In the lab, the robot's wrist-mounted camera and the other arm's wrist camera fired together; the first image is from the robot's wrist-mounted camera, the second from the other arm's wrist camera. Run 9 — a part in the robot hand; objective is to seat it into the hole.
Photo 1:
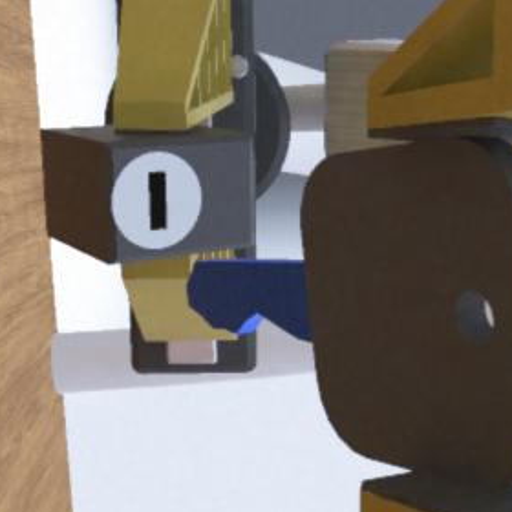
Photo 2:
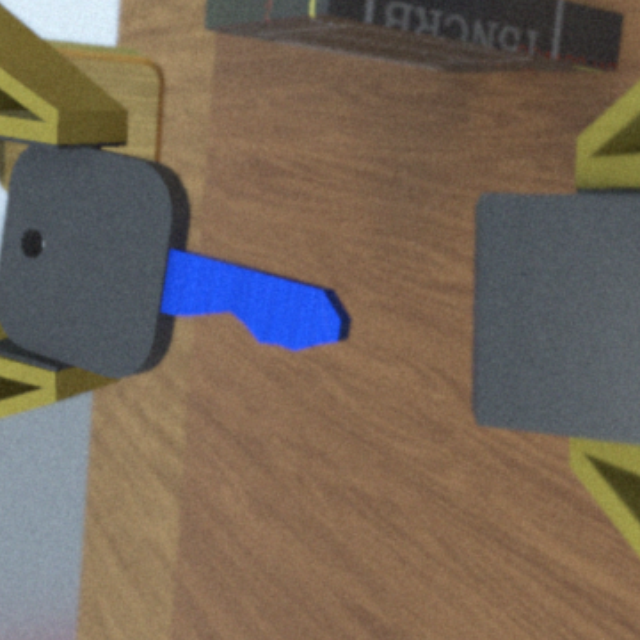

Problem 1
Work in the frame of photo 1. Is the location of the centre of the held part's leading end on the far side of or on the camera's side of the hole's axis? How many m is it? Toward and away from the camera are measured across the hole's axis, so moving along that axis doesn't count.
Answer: 0.0056 m to the camera's side
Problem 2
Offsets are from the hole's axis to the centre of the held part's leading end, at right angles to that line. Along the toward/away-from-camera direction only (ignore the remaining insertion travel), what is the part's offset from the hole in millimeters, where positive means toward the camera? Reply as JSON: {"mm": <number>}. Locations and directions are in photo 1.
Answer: {"mm": 5.6}
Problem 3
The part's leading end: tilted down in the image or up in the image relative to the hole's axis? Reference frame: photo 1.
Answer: down
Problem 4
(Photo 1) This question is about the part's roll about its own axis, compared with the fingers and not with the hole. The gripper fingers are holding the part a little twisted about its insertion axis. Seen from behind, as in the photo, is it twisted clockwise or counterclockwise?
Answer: Counterclockwise
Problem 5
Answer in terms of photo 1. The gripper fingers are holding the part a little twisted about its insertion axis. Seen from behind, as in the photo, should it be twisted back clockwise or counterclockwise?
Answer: Clockwise
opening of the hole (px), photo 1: (157, 200)
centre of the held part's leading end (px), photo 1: (195, 294)
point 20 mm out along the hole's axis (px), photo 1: (225, 221)
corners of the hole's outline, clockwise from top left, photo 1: (147, 171), (165, 170), (167, 228), (149, 230)
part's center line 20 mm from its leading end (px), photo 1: (291, 300)
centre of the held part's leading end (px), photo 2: (344, 330)
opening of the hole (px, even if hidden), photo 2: (550, 293)
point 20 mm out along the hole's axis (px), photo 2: (366, 283)
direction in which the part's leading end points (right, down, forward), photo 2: [0.91, 0.21, -0.36]
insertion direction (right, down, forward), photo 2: [0.92, 0.03, -0.40]
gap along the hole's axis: 0.0289 m
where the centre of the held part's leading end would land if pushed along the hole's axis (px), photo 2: (583, 349)
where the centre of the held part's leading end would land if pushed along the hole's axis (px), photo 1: (99, 250)
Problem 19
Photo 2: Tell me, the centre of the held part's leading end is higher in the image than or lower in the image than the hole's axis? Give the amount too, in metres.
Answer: 0.0052 m lower
